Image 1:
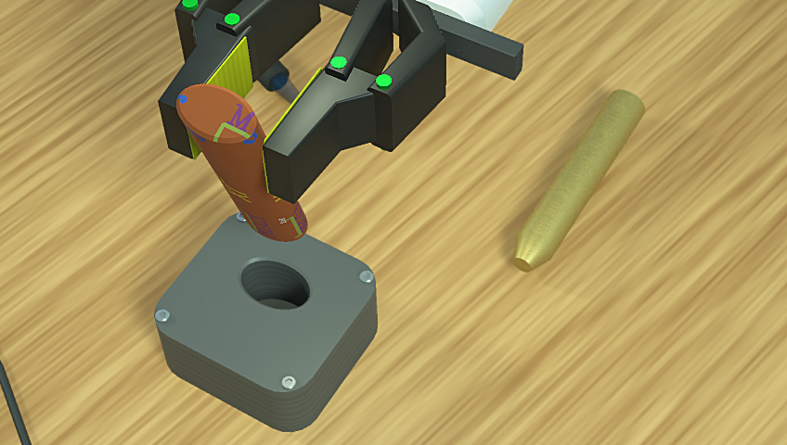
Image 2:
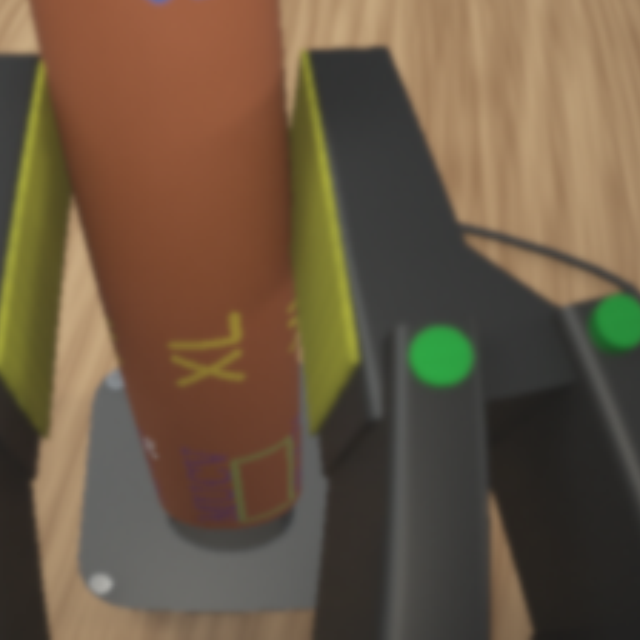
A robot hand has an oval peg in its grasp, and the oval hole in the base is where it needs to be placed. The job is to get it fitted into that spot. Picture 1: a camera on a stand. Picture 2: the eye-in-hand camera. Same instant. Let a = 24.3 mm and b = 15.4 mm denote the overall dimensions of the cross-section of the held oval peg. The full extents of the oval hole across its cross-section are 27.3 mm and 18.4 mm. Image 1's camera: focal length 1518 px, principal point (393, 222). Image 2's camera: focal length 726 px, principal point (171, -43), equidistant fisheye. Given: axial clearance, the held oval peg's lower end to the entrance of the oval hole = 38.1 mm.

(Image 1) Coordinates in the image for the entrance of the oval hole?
(275, 283)
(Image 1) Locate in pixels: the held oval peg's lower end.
(275, 217)
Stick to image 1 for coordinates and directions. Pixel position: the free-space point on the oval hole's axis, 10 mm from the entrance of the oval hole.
(272, 267)
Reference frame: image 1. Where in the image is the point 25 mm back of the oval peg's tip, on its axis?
(262, 195)
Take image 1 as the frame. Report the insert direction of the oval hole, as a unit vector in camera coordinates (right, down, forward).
[0.02, 0.59, 0.81]
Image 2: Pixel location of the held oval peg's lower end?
(230, 495)
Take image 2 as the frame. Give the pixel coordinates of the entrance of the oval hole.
(232, 511)
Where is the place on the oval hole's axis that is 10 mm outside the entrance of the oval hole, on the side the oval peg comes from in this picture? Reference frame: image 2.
(234, 505)
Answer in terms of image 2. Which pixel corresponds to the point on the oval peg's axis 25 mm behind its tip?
(218, 419)
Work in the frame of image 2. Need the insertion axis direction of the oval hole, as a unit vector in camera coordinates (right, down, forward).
[0.02, 0.79, 0.61]
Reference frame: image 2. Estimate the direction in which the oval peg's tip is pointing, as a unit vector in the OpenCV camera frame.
[0.13, 0.94, 0.31]
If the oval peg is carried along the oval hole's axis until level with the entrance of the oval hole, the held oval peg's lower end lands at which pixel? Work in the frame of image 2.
(222, 522)
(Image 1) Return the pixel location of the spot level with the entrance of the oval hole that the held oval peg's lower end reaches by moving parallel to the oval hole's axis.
(284, 280)
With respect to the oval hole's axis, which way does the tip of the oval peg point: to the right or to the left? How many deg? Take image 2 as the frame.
6 degrees right
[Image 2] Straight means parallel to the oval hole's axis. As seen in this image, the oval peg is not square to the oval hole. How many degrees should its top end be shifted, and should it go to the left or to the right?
6 degrees, to the right
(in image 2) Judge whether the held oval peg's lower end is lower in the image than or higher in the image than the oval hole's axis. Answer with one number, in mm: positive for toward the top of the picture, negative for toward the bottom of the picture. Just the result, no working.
-2.5
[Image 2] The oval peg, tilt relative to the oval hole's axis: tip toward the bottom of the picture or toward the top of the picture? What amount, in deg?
19 degrees down
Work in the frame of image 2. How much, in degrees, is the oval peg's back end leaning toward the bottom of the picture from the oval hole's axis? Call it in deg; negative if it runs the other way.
-19
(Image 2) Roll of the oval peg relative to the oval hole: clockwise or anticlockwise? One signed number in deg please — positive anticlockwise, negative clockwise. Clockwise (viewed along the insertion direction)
2
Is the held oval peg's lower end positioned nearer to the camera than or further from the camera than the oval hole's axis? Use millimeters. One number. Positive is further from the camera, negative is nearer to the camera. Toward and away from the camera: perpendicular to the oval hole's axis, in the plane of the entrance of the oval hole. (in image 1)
0.5
